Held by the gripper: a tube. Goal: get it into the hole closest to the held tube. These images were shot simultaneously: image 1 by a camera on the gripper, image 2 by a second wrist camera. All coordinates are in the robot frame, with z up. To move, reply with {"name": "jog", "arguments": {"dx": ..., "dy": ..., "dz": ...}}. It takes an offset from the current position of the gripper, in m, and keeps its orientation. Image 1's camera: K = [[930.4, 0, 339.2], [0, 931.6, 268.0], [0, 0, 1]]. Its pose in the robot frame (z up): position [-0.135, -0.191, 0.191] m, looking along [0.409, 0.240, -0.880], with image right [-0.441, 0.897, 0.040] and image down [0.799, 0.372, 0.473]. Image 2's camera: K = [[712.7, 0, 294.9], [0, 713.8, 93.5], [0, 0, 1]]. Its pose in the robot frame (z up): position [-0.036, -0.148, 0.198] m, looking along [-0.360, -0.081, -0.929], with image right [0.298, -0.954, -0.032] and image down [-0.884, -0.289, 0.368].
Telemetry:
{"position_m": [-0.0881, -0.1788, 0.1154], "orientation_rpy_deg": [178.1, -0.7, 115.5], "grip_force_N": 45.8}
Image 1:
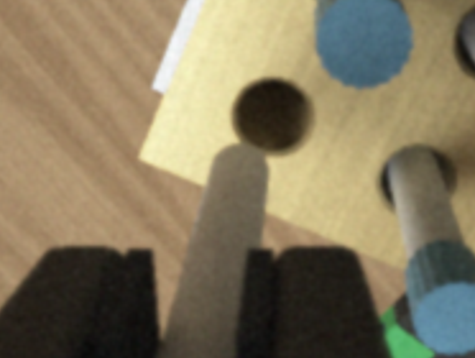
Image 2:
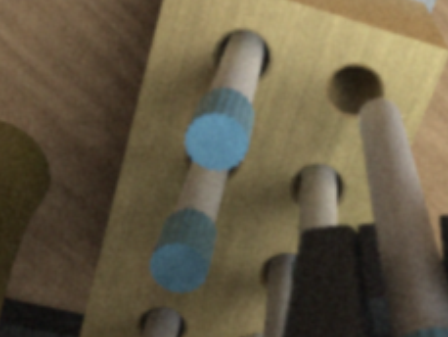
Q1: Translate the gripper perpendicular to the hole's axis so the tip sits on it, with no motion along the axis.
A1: {"name": "jog", "arguments": {"dx": -0.0031, "dy": 0.0033, "dz": 0.0000}}
